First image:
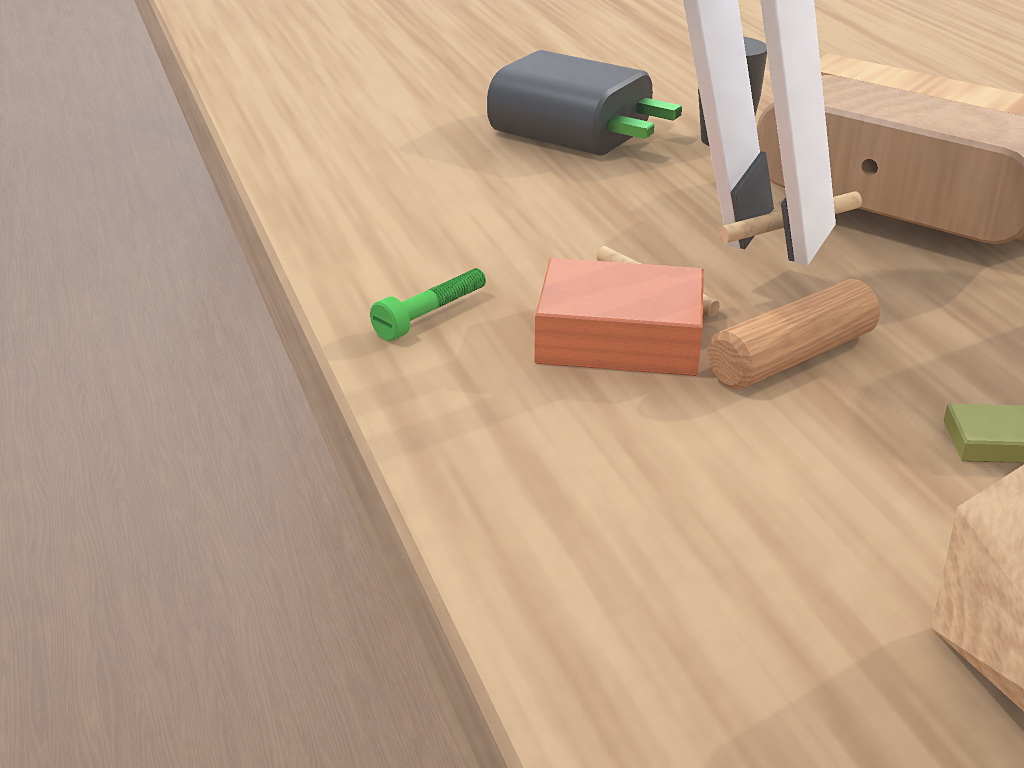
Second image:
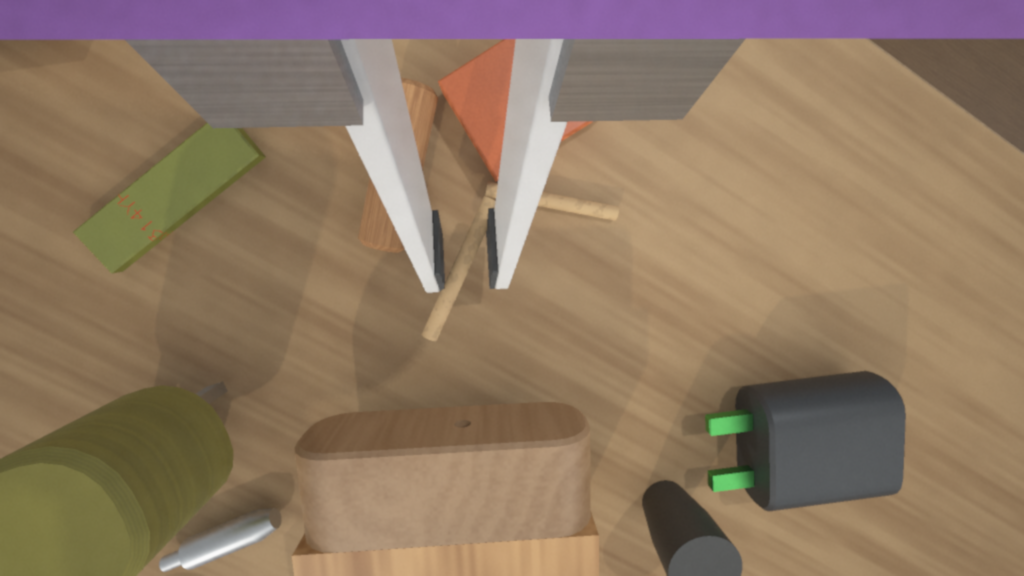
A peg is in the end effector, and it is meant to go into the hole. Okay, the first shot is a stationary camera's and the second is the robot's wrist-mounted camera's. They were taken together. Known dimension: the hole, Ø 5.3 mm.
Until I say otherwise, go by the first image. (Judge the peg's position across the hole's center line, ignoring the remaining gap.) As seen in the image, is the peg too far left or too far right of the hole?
Too far right
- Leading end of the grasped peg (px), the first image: [856, 199]
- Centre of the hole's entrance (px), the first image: [869, 167]
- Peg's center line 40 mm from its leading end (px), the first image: [740, 230]
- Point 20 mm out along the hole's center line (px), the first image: [841, 187]
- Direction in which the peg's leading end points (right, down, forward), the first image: [0.90, -0.26, 0.35]
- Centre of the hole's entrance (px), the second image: [462, 423]
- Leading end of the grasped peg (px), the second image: [429, 337]
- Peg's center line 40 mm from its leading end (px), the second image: [483, 217]
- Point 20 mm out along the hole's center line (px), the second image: [459, 363]
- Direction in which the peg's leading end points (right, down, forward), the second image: [-0.42, 0.90, 0.09]
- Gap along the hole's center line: 29 mm
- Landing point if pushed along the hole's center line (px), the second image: [435, 427]
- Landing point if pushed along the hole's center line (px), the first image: [896, 168]
